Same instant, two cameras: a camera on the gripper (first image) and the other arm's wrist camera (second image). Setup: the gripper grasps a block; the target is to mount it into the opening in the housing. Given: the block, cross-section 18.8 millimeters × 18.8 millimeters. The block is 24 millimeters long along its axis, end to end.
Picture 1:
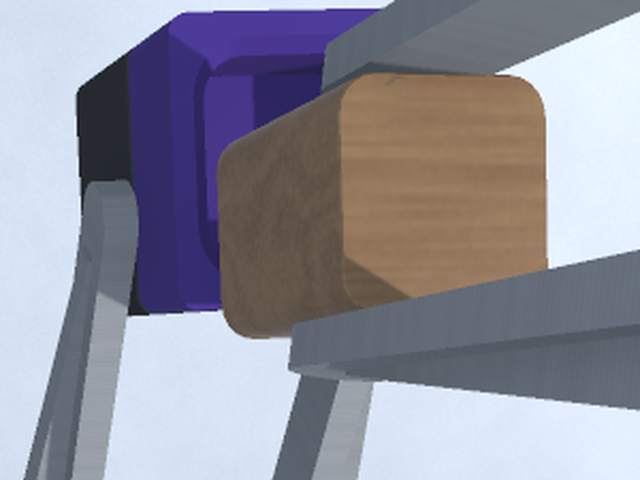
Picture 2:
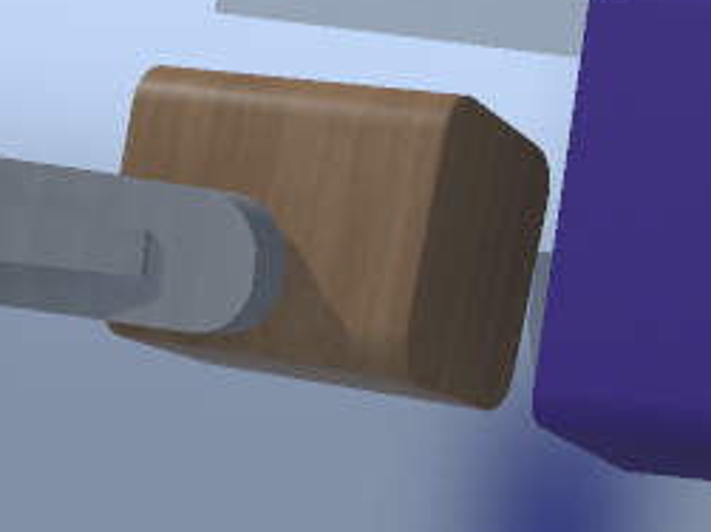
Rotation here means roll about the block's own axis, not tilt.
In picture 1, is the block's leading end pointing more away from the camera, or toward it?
Away
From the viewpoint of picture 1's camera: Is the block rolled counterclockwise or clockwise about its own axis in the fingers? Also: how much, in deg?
Counterclockwise, 9°
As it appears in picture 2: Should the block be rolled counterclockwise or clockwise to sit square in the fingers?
Counterclockwise
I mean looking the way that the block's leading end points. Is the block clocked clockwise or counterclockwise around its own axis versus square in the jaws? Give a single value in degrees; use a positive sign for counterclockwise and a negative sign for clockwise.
9
